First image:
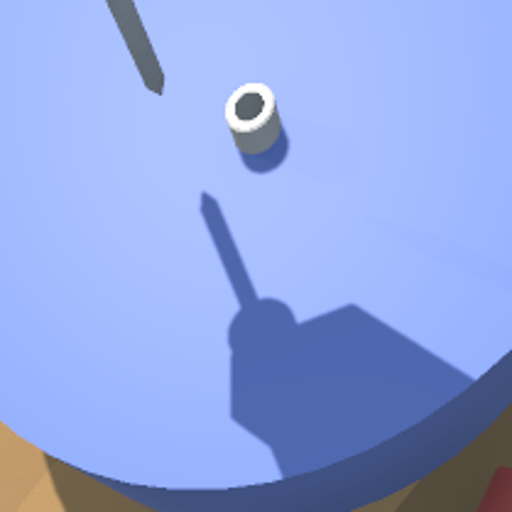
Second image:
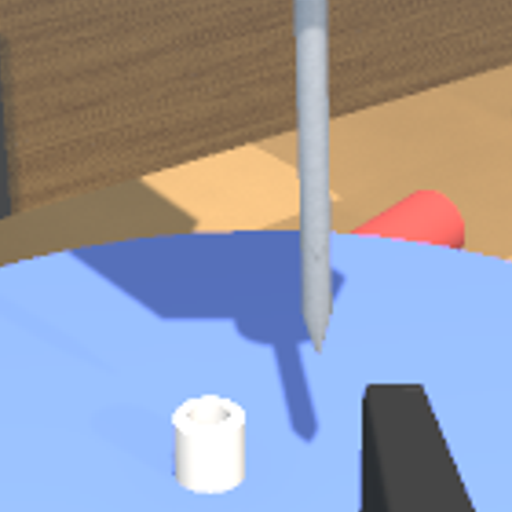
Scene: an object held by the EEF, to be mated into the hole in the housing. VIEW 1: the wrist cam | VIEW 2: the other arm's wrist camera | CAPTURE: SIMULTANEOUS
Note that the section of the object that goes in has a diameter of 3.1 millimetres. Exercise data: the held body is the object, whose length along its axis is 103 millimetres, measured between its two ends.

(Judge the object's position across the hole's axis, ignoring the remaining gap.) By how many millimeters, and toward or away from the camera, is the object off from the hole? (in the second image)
3.0 mm toward the camera.

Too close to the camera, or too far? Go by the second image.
Too close.

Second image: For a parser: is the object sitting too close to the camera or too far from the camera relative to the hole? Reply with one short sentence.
It is too close to the camera.

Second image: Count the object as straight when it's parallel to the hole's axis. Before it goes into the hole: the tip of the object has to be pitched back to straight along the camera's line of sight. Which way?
Away from the lens

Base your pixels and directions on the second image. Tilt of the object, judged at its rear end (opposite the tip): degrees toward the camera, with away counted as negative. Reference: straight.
-6°

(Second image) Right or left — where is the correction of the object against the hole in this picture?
Left

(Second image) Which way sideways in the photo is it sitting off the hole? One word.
right

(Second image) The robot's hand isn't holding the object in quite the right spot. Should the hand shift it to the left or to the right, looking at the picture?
It should shift it to the left.
